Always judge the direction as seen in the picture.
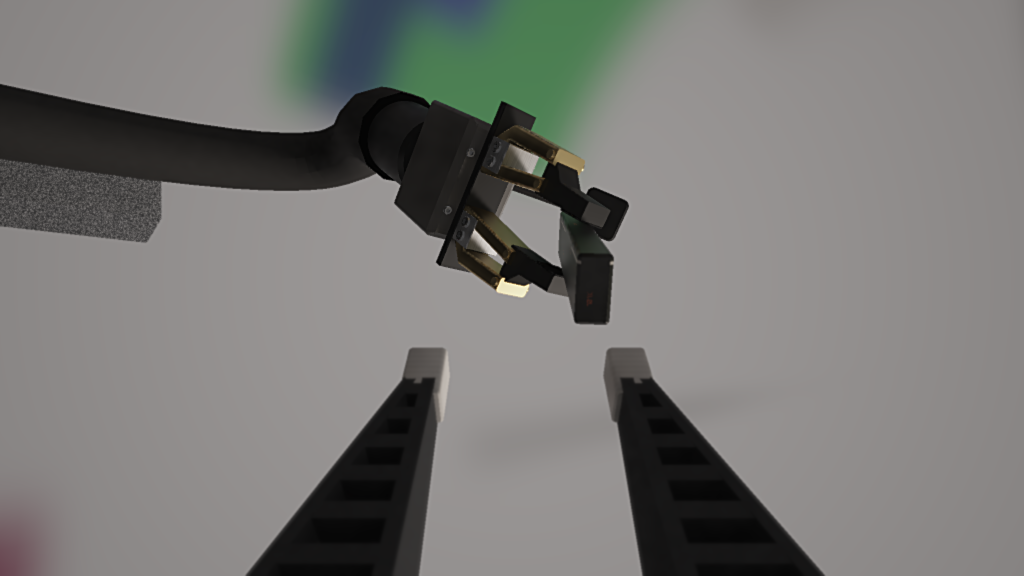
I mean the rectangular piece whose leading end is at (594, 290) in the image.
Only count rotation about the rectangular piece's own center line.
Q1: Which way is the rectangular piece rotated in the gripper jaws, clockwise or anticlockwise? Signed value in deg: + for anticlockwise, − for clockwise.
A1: +22
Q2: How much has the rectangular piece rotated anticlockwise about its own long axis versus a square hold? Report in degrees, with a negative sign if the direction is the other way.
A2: +22
